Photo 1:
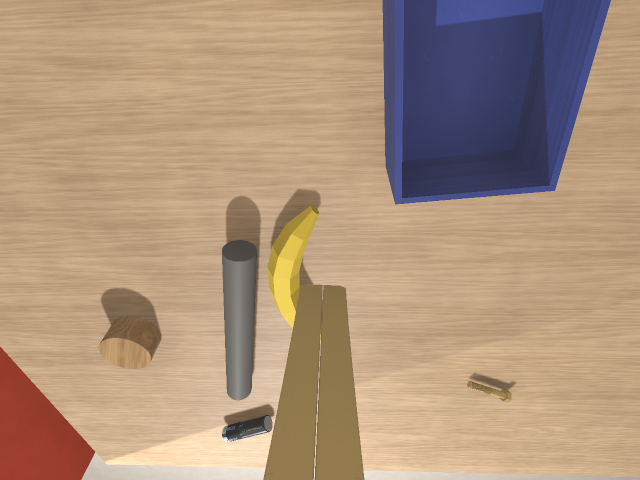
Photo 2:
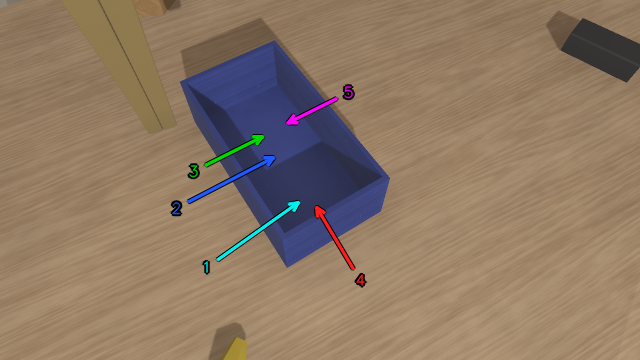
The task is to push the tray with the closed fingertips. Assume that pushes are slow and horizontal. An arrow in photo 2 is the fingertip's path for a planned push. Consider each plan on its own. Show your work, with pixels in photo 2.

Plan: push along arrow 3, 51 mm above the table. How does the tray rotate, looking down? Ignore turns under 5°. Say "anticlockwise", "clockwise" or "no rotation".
Center of mass: (281, 151)
Path: (206, 165) to (262, 136)
Looking along the push, its line passes 1 mm left of the center of mass.
That leaves almost no lever to turn it.
Answer: no rotation

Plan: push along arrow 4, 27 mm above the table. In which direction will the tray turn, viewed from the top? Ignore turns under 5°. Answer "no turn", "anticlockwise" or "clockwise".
Center of mass: (281, 151)
Path: (353, 268) to (316, 207)
The line of the push goes through the center of mass.
That leaves almost no lever to turn it.
Answer: no turn
